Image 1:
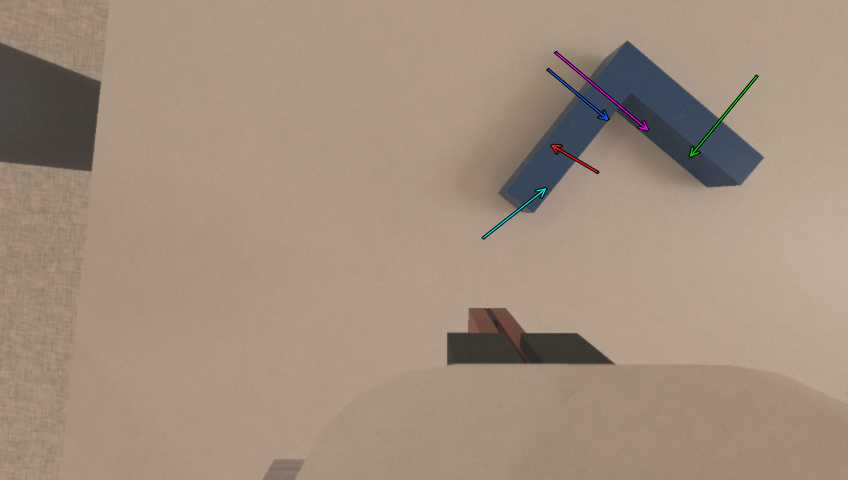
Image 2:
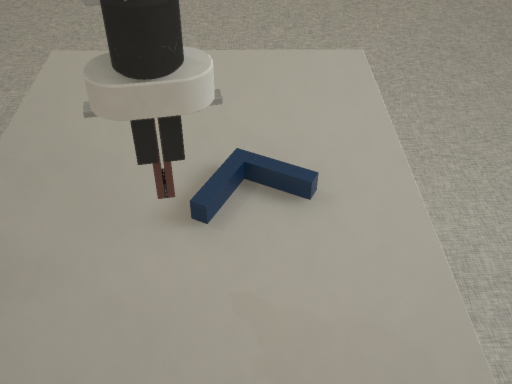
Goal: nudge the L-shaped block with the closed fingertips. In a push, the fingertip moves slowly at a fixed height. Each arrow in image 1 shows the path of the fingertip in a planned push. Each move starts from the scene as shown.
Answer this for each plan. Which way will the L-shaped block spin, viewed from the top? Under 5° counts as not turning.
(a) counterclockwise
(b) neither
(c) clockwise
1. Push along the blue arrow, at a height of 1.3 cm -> b
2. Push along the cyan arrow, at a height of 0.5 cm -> b
